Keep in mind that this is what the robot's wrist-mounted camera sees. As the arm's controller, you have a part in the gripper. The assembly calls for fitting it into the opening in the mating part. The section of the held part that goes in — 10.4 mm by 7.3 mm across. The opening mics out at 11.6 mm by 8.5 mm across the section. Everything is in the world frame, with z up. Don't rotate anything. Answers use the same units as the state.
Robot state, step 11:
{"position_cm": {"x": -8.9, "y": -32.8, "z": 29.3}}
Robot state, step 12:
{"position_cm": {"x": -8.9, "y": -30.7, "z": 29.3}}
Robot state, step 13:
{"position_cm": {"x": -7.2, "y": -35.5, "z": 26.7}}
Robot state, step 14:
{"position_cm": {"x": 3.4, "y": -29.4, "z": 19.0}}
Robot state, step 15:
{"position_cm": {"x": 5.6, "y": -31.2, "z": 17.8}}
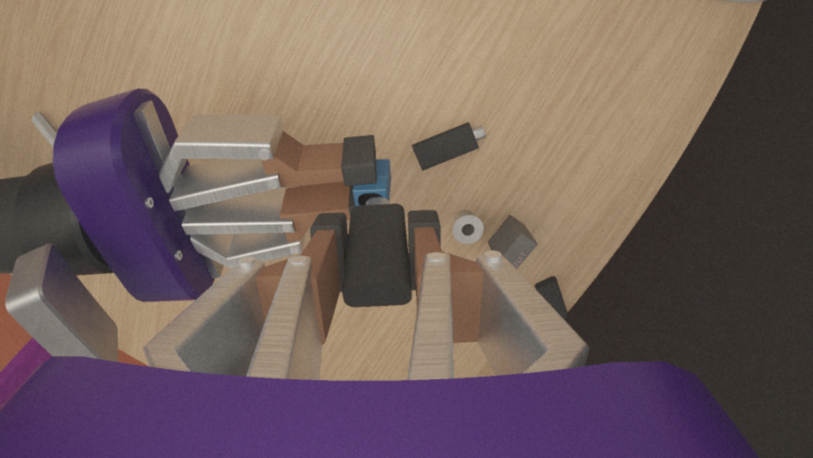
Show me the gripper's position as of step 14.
{"x": 3.4, "y": -29.4, "z": 19.0}

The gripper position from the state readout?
{"x": 5.6, "y": -31.2, "z": 17.8}
